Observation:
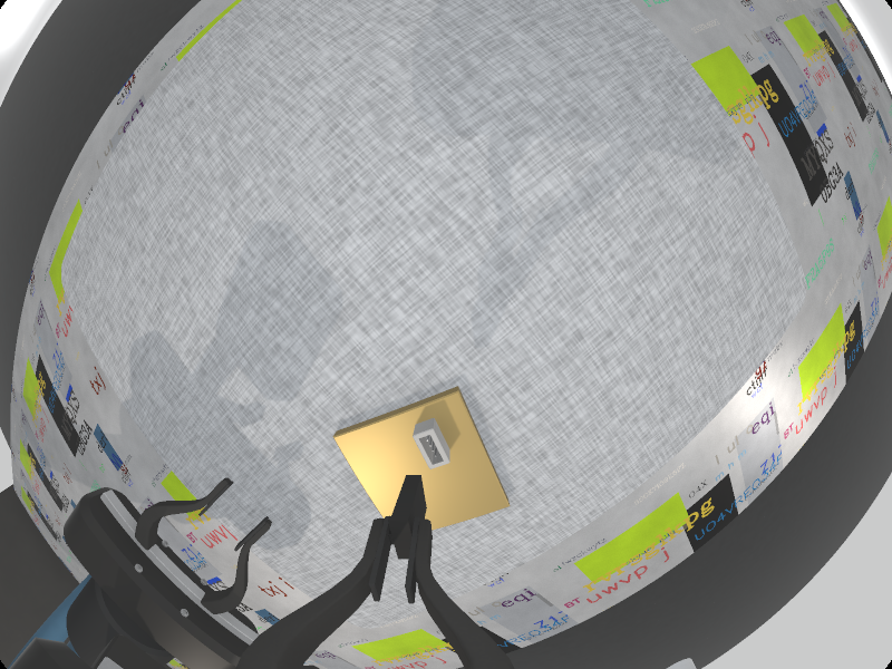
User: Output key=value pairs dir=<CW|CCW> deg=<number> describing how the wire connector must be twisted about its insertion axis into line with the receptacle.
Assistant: dir=CCW deg=16
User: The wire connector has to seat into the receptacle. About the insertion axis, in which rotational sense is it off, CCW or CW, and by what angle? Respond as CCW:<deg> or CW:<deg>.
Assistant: CW:16
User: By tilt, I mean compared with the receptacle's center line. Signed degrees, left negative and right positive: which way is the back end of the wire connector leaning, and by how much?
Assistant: -4°
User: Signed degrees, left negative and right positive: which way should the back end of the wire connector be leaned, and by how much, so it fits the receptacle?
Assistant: +4°
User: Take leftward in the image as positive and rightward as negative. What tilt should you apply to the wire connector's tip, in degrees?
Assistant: 4°
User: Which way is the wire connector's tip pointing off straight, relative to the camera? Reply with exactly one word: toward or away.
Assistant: away
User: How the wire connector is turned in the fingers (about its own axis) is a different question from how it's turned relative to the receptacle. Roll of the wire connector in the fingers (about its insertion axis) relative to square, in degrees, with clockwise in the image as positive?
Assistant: -4°
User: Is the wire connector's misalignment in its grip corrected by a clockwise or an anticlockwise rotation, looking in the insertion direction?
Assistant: Clockwise
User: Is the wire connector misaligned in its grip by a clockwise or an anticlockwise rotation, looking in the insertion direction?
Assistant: Anticlockwise
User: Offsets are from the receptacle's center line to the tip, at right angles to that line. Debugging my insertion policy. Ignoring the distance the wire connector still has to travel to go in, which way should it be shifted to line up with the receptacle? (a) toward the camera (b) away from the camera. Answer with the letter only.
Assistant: b
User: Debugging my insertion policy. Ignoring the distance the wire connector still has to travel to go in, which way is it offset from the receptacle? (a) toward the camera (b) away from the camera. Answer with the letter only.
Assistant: a
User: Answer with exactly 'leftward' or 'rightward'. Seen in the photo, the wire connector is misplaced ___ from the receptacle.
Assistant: leftward
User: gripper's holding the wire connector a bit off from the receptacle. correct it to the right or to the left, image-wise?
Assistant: to the right
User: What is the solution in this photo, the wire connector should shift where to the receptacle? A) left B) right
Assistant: B
